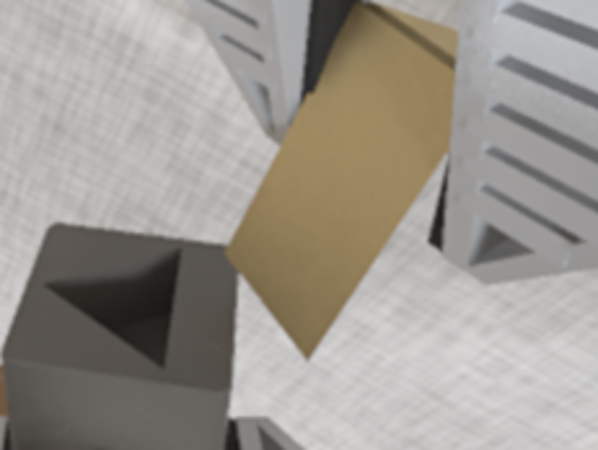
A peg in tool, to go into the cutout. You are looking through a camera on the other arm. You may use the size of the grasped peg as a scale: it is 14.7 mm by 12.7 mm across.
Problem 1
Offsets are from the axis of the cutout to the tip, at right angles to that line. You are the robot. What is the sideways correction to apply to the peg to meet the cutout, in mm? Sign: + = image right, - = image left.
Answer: -17.1 mm

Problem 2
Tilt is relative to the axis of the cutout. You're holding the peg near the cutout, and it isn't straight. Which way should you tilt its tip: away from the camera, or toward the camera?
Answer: away

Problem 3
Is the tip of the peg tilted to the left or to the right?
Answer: The tip is tilted to the left.

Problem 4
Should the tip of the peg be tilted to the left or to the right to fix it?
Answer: The tip should be tilted to the right.

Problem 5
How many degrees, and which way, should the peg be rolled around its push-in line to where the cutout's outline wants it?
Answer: 23° counterclockwise.
